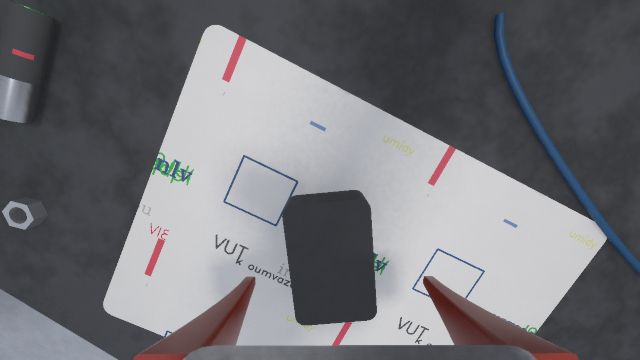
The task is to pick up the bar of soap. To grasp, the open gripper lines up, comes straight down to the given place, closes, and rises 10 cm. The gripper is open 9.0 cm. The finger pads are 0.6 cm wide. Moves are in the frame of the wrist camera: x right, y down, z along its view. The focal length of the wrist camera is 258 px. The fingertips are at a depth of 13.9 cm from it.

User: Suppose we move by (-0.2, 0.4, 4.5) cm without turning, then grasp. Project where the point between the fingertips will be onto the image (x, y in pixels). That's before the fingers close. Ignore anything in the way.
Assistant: (331, 261)

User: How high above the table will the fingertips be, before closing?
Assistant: 1.7 cm

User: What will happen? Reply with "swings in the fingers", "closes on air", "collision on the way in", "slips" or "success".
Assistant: success

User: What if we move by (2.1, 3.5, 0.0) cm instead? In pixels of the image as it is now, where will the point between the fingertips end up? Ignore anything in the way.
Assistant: (378, 345)

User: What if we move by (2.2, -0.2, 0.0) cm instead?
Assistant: (379, 275)

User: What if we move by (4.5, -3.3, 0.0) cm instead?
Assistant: (423, 218)

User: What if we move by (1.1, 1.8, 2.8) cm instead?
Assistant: (353, 291)
